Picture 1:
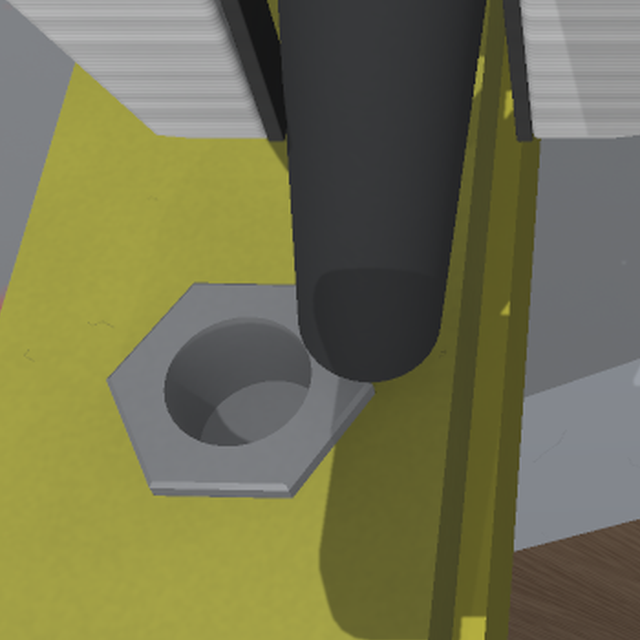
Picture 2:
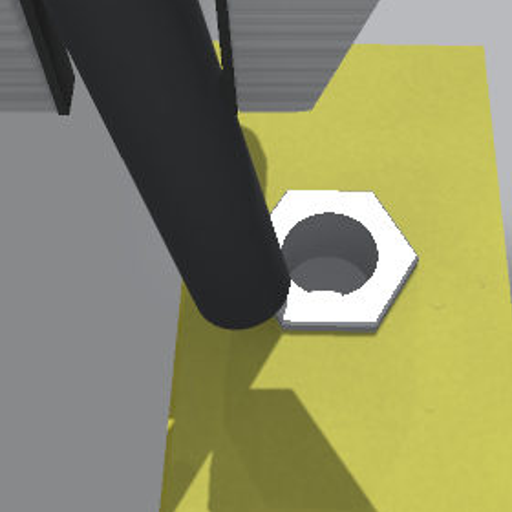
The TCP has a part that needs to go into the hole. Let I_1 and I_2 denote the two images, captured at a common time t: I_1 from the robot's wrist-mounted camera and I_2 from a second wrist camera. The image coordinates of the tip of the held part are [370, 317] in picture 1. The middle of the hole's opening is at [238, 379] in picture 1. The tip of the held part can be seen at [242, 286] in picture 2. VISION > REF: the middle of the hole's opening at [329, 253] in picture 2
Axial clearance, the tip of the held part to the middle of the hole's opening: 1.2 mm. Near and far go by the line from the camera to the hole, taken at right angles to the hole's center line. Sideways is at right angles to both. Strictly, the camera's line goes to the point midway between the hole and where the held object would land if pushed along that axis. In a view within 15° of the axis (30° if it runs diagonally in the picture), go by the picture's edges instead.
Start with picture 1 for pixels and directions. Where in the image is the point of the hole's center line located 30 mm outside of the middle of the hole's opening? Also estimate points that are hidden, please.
[130, 157]
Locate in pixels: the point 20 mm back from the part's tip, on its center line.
[375, 194]
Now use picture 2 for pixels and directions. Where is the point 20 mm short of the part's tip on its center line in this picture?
[199, 183]
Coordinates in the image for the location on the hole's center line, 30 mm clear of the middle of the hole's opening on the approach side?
[338, 99]
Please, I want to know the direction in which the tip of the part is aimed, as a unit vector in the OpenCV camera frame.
[0.17, 0.59, 0.79]
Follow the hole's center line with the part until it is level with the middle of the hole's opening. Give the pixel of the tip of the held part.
[242, 291]
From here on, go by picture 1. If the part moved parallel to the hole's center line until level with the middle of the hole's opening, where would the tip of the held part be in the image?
[372, 325]
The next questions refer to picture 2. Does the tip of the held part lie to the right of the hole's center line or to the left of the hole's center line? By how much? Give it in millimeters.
11 mm left
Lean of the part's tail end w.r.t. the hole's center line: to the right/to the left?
Left
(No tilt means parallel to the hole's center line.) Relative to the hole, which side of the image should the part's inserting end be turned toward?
Left
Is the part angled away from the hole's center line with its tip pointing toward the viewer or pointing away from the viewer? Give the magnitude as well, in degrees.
4.7° toward
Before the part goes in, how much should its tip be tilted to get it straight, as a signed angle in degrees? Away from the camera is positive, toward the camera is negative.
+4.7°
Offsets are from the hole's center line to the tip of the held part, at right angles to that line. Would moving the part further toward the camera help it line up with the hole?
No
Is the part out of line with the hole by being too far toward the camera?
Yes
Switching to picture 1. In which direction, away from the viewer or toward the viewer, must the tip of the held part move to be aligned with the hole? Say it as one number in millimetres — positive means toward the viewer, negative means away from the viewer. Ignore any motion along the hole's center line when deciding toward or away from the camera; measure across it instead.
0
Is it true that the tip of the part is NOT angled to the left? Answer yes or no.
no
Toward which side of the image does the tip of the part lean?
Left
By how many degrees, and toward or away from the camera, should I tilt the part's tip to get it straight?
8.2 degrees, toward the camera.
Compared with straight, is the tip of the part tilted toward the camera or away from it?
The tip is tilted 8.2° away from the camera.
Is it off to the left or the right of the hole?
right
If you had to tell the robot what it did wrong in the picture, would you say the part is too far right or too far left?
I'd say it's too far right.
